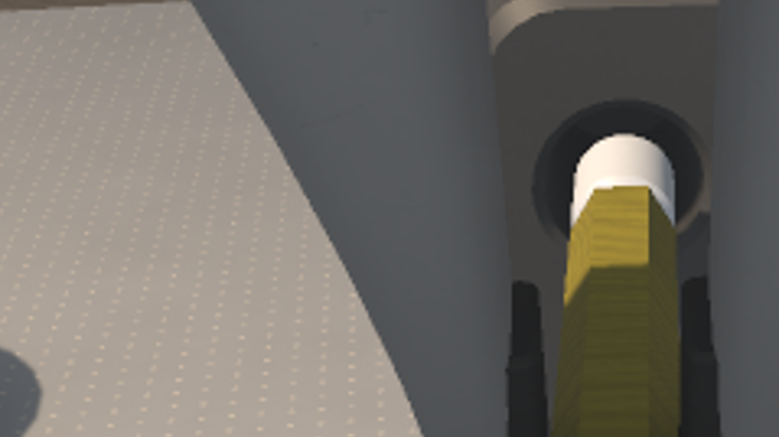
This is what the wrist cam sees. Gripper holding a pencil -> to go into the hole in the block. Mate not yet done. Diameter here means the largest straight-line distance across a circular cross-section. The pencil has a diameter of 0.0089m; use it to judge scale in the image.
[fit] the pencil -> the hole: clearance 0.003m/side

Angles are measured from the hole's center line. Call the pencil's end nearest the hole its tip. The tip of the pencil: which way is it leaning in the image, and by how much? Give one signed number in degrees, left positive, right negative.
-2°
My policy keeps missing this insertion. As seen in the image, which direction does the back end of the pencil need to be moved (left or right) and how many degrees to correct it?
Right, 2 degrees
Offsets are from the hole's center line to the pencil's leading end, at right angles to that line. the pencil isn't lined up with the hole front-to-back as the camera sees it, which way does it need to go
back, away from the camera
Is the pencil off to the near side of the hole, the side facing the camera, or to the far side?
near
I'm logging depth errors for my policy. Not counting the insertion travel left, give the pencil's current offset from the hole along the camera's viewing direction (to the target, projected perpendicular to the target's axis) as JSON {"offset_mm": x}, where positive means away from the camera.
{"offset_mm": -1.5}
